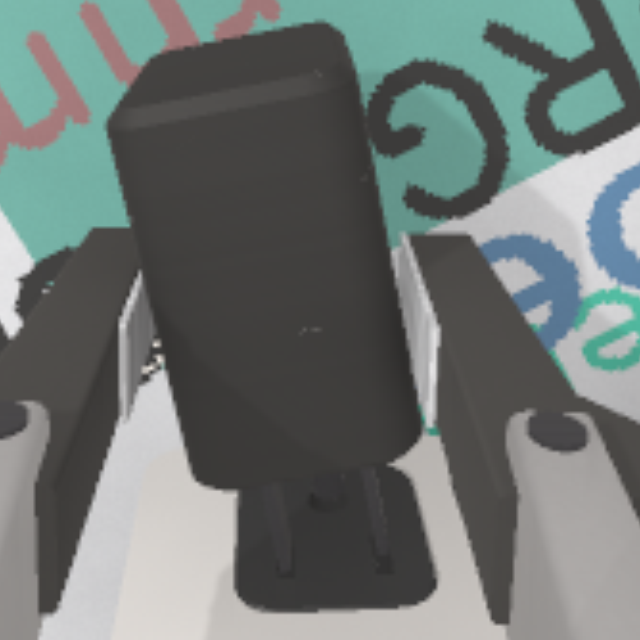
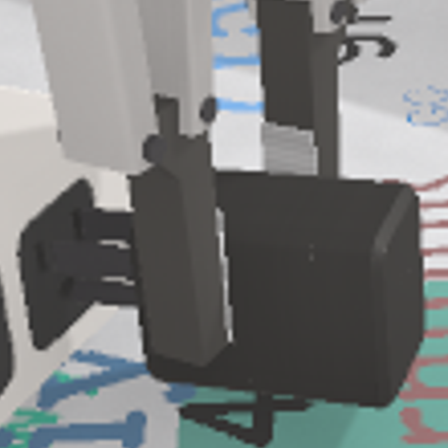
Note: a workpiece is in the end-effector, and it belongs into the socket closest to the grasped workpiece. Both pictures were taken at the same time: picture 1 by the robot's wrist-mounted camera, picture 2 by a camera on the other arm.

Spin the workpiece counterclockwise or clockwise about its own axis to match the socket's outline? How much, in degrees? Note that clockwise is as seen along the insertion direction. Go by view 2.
2 degrees counterclockwise
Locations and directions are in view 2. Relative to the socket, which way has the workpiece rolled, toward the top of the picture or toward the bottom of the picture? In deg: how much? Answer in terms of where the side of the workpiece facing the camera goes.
2 degrees up
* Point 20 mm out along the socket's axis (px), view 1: x=327, y=394
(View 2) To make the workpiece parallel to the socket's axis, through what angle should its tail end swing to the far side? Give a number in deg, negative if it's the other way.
-7
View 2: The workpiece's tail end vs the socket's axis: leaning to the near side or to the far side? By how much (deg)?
7 degrees to the far side
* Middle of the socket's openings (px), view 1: x=330, y=528
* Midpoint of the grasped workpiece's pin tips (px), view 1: x=332, y=519
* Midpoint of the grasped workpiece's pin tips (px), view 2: x=71, y=262
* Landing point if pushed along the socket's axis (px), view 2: x=61, y=260
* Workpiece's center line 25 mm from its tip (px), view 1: x=296, y=353
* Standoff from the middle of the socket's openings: 2.3 mm
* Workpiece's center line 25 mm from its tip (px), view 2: x=195, y=275
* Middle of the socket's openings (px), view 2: x=63, y=265
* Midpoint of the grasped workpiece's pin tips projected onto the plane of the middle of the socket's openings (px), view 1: x=332, y=533
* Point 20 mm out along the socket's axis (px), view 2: x=153, y=285
